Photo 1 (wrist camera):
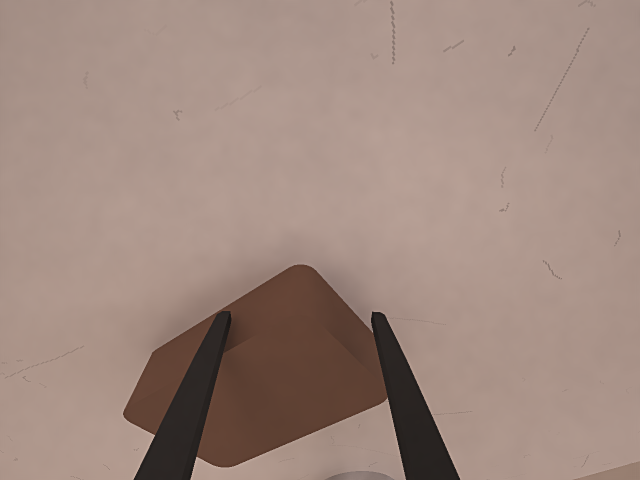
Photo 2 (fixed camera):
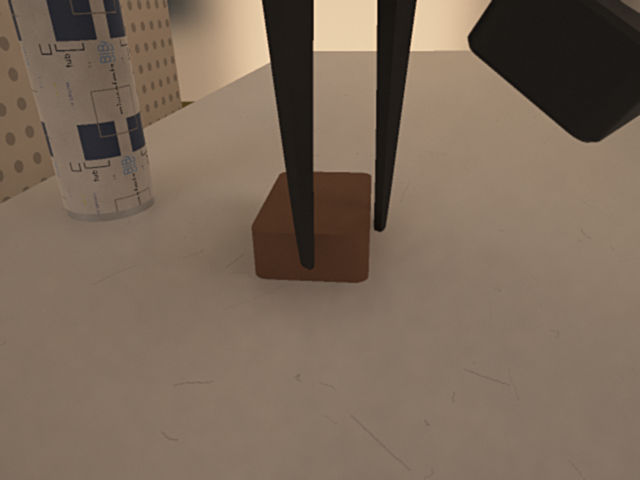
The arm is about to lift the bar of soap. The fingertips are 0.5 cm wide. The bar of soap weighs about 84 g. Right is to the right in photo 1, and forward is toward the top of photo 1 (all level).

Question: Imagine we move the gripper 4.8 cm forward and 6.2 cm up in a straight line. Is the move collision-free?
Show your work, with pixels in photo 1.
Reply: Path of the gripper's tip: (302, 315) to (274, 427)
Height above the table: 1.3 cm to 7.5 cm
Nothing is in the way.
Answer: Yes
